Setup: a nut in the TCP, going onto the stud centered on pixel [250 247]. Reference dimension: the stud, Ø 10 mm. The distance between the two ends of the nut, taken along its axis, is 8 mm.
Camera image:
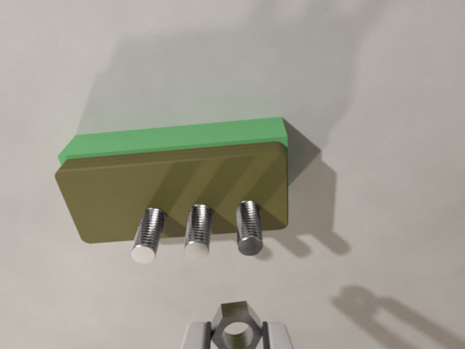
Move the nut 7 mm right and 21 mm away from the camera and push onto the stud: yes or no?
No. That move goes the wrong way. Swing the nut's back end 6° left and 20° away from the camera, pivoting on its leading end. Move the nut 7 mm right and 21 mm towards the camera. Then push it straight on.
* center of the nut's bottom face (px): (235, 321)
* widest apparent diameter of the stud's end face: 25 px
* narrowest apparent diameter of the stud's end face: 19 px
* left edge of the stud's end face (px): (237, 247)
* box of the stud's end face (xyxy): [237, 237, 262, 256]
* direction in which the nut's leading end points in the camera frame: [-0.10, -0.21, 0.97]
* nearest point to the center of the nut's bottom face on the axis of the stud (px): (252, 281)
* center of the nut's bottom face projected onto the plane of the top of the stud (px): (234, 285)
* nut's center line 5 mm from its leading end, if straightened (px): (235, 333)
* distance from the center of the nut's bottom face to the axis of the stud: 22 mm
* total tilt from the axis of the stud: 21°
